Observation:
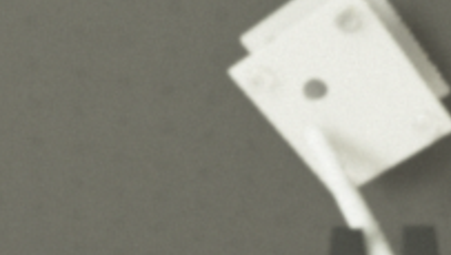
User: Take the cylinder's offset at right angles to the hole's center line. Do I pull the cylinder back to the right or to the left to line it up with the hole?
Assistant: left
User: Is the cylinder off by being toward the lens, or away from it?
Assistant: Away from the lens, 10.3 mm.
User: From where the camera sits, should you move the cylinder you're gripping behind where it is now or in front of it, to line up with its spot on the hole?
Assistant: In front
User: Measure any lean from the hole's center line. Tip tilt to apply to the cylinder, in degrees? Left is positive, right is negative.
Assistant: -18°
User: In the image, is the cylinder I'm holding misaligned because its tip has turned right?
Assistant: No
